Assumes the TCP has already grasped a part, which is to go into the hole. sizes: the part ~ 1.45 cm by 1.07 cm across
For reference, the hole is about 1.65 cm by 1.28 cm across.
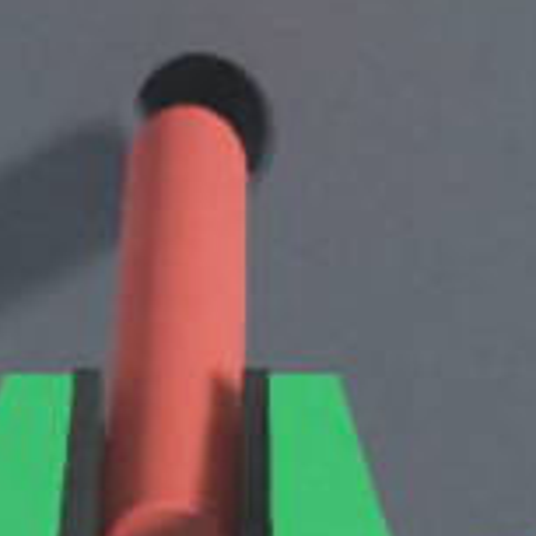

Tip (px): (187, 170)
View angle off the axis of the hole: 35°
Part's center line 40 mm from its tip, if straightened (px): (172, 470)
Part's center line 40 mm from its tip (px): (173, 470)

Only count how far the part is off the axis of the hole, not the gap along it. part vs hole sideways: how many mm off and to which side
0.9 mm, left

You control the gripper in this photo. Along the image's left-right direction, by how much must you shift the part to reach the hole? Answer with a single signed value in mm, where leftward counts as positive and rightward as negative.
-0.9 mm
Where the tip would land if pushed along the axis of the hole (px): (188, 134)
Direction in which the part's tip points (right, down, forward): [0.01, -0.63, 0.78]
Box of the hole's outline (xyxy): [130, 60, 266, 205]

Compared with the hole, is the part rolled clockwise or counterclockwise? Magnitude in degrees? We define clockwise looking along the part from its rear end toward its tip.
0°

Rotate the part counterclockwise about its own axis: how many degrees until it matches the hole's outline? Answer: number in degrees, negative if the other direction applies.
0
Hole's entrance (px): (198, 134)
